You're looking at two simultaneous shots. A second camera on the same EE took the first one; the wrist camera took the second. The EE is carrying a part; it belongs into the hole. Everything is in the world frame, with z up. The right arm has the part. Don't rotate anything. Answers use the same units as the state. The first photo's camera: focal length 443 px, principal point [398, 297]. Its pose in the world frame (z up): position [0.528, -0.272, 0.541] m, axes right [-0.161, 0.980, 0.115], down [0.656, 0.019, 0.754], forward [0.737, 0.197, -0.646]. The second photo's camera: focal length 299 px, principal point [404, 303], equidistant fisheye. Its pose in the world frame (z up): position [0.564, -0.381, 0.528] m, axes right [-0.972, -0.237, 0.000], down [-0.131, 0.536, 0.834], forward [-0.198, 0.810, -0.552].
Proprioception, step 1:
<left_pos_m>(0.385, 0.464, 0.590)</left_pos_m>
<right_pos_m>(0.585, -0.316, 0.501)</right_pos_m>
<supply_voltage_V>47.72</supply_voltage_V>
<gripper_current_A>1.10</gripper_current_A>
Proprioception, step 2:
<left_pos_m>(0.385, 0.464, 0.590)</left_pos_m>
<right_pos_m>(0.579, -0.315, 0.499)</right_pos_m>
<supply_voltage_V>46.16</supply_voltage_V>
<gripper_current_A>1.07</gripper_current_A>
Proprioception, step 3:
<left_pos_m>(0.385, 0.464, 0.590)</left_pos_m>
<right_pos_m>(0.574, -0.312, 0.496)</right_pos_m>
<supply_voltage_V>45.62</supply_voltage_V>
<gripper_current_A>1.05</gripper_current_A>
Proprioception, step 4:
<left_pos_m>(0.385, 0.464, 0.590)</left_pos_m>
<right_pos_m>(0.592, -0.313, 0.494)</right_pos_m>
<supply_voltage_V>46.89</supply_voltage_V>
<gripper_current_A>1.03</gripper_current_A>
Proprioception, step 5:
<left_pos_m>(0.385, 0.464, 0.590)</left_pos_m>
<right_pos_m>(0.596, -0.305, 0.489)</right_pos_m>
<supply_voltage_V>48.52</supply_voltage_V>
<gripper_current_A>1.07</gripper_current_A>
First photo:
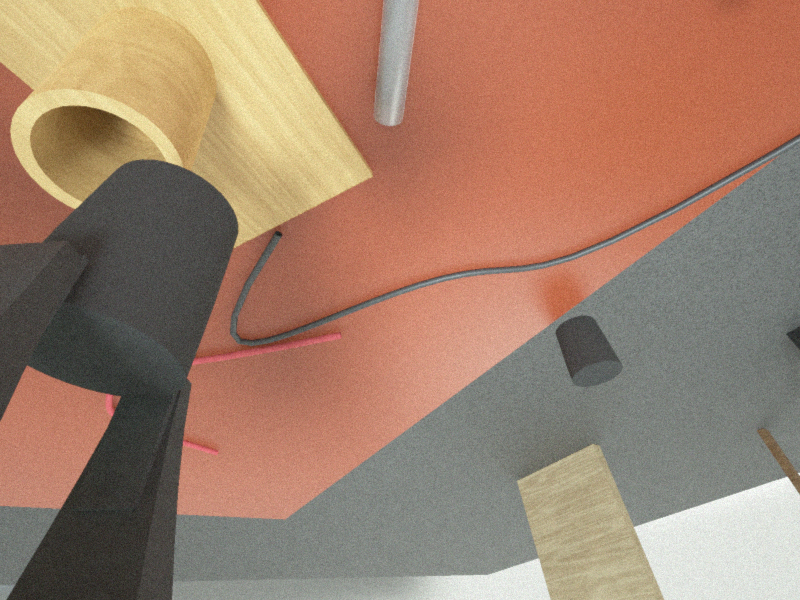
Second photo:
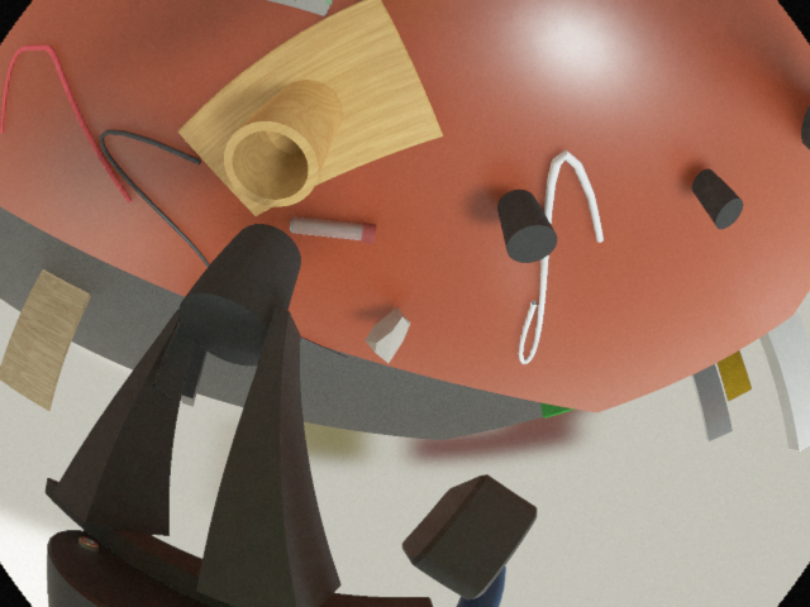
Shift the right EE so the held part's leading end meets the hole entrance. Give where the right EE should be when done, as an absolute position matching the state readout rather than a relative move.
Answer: (0.601, -0.327, 0.466)
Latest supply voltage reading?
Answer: 48.52 V
